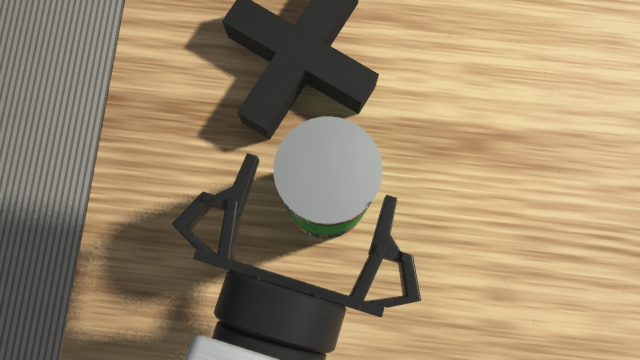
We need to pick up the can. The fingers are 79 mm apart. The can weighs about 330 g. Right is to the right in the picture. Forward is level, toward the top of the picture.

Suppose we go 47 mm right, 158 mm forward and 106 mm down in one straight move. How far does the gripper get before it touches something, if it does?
About 43 mm
